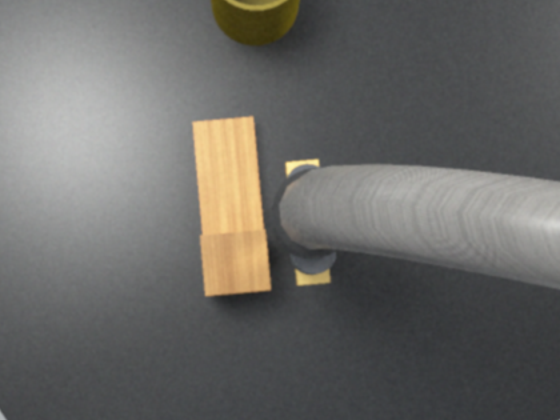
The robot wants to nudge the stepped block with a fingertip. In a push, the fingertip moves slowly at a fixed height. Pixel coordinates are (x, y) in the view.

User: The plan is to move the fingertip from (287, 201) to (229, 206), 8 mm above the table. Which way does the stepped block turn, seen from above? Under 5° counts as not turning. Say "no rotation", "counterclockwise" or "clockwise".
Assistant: counterclockwise
